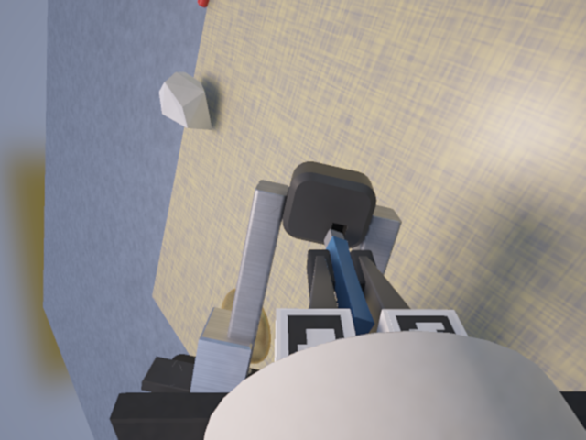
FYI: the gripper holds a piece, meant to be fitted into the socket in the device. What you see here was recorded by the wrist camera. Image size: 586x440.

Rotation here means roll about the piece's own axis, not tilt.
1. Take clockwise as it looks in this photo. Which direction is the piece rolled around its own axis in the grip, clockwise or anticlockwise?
clockwise
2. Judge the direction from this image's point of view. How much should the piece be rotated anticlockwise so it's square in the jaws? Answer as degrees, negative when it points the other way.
20.5
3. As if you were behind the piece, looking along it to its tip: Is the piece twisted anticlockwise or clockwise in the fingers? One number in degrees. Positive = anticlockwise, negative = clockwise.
-20.5
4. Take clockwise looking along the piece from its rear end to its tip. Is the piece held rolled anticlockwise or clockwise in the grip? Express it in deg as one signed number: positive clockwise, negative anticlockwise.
20.5
